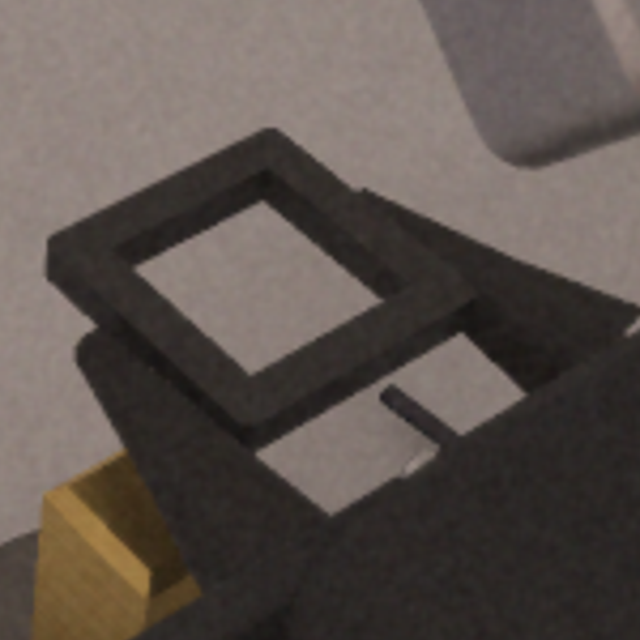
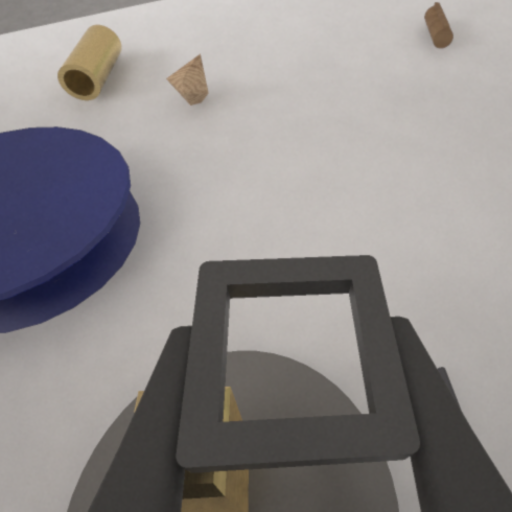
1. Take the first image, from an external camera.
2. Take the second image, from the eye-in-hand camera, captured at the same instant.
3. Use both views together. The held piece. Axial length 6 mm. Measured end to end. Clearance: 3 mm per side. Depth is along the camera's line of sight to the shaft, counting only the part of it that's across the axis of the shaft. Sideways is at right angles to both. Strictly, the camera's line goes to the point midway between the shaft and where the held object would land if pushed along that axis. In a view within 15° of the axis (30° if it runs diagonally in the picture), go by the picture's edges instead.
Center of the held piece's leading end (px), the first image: [254, 299]
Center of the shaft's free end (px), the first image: [159, 498]
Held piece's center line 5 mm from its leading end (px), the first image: [259, 270]
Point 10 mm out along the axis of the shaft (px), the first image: [167, 443]
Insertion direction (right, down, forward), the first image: [-0.04, 0.68, 0.73]
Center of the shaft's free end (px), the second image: [176, 437]
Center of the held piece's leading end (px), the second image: [293, 353]
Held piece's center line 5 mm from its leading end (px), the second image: [293, 343]
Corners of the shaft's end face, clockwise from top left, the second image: [143, 397], [219, 393], [213, 482], [126, 488]
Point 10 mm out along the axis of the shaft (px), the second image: [163, 424]
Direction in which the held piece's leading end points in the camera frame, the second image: [-0.01, 0.64, 0.77]
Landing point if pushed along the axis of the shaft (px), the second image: [292, 373]
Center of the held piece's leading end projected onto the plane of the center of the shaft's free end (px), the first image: [244, 360]
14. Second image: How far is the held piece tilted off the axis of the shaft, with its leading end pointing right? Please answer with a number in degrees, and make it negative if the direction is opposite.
0.0
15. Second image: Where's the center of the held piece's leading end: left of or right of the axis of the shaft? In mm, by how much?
25.9 mm right
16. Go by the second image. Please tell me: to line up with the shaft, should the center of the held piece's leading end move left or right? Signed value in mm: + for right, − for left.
-25.9
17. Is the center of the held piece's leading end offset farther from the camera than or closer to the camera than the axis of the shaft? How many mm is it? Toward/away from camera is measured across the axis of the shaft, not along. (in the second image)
1.8 mm farther
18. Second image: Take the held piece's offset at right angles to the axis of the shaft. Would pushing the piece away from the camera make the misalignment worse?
Yes
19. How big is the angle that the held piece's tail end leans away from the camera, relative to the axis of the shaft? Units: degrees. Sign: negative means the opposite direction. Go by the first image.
0.0
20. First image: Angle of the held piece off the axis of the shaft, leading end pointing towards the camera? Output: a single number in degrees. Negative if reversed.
0.0
